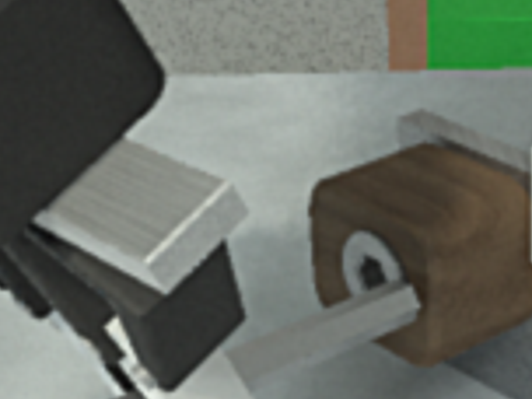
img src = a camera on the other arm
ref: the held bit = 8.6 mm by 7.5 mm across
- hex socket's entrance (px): (371, 278)
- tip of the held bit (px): (407, 299)
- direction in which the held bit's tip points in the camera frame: [0.76, -0.38, 0.52]
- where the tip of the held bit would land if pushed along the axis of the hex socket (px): (407, 298)
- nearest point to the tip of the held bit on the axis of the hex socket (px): (371, 278)
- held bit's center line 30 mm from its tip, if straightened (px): (282, 353)
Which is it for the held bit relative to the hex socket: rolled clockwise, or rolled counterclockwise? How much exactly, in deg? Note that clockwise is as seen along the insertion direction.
Hard to tell from this view: probably between 12 degrees clockwise and 23 degrees counterclockwise. I'd look again from closer, or from another side.
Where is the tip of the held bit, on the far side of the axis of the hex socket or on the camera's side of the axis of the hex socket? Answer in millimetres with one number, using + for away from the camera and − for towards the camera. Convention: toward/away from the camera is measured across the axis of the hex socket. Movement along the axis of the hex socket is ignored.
-9
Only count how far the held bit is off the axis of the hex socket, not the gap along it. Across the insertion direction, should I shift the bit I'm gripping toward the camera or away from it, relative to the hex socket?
I should shift it away from the camera.
